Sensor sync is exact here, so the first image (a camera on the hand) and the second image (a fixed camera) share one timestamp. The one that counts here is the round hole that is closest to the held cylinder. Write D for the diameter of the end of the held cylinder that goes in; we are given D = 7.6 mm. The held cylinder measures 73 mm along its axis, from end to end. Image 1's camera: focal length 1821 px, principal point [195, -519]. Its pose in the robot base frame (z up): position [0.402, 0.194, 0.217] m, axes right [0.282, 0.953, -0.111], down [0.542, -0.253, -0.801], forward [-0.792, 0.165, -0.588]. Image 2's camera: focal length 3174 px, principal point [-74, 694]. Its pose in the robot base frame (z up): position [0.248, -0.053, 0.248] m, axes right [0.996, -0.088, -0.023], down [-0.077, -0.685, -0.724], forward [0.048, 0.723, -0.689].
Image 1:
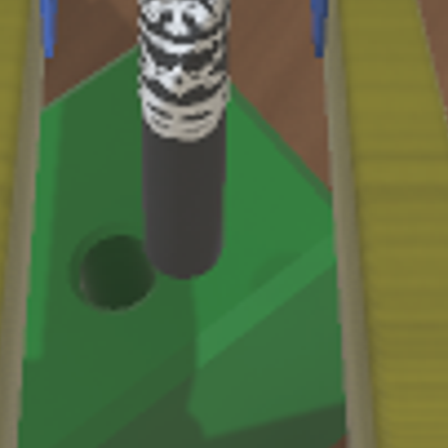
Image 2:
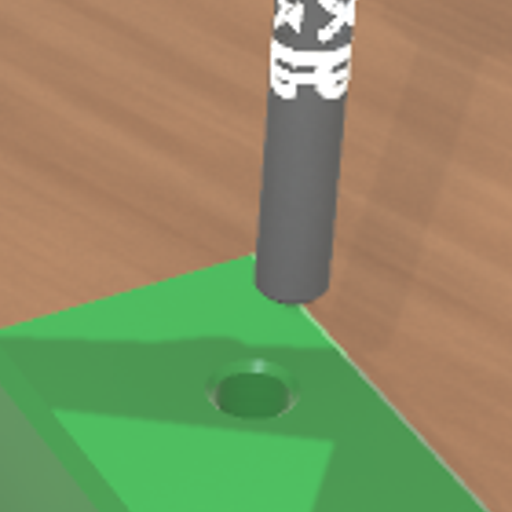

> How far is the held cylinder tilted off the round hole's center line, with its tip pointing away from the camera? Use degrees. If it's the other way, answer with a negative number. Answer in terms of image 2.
-7
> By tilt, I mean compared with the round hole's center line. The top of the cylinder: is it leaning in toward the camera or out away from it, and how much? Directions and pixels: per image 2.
Out away from the camera, 7 degrees
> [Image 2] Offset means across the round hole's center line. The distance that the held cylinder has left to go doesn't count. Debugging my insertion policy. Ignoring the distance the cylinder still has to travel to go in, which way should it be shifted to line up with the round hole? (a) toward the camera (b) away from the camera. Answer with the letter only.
a
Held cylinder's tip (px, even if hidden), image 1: [183, 246]
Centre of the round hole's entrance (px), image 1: [116, 266]
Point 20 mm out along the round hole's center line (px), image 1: [87, 148]
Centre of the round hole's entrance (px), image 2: [253, 389]
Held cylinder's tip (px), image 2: [291, 290]
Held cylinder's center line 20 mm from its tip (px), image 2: [306, 110]
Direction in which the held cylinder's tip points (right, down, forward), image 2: [0.00, 0.80, 0.60]
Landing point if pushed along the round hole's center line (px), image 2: [287, 346]
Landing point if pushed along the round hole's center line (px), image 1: [191, 286]
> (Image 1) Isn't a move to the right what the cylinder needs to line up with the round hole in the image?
No
